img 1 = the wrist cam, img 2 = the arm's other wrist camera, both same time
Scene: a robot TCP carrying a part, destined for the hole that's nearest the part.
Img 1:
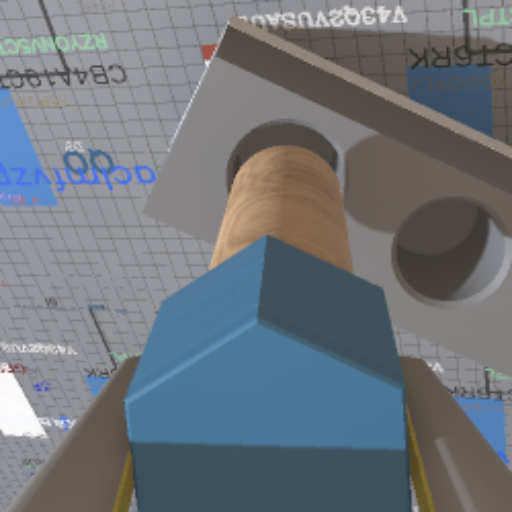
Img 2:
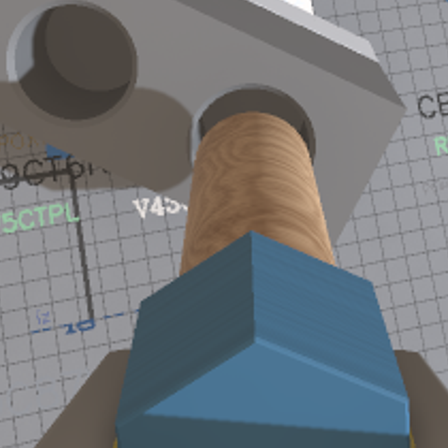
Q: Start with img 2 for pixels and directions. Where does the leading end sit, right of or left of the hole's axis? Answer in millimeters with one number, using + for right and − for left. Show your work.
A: Leading end at (252, 167), hole at (251, 146)
Gap along the axis ≈ 16.8 mm
Pushed straight in, it lands at (253, 147)
Its miss has a component of 2.2 px right
Scale that way ≈ 3.66 px/mm
Offset = 2.2 / 3.66 = 0.6 mm
Answer: +0.6

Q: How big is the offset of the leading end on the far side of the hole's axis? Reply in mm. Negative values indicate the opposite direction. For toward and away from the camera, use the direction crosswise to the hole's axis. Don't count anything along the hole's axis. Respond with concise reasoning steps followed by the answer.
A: Img 2: leading end at (252, 167), hole at (251, 146)
Img 1: leading end at (286, 199), hole at (287, 178)
Let g be the gap along the axis, d the offset away from img 2's camera, and s the offset to the right in img 2
s ≈ 0.6 mm
In img 2 it looks 5.3 mm out along the axis: 0.31 g + 0.95 d = 5.3
In img 1 it looks 5.4 mm out along the axis: 0.33 g - 0.94 d - 0.09 s = 5.4
Solving: g = 16.8 mm, d = 0.1 mm
Answer: +0.1

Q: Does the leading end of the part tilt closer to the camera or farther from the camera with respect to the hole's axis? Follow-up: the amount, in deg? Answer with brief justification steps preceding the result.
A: If it were straight, the part would be seen about 19° from end-on
It's seen about 21° from end-on
Its tail end leans 21 - 19 = 2° farther from the camera, so its leading end points closer to the camera
Answer: 2 degrees closer

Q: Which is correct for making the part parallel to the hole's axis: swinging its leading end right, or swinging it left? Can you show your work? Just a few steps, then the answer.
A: Leading end at (252, 167)
50 mm back along its center line: (257, 261)
If it were straight, that would be at (248, 253)
The difference has a component of 9.0 px right
At about 5.12 px/mm, that's 9.0 / 5.12 = 1.8 mm
Its tail end leans asin(1.8 / 50) = 2° that way, so its leading end points left
Answer: Right
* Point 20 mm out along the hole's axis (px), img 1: (288, 204)
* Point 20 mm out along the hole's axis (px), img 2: (249, 171)
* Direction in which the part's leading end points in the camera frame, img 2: [-0.03, -0.24, 0.97]
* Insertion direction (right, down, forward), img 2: [0.00, -0.20, 0.98]
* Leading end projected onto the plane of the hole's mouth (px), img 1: (285, 178)

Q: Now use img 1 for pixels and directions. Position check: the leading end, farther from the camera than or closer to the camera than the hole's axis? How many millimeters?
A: 0.2 mm closer
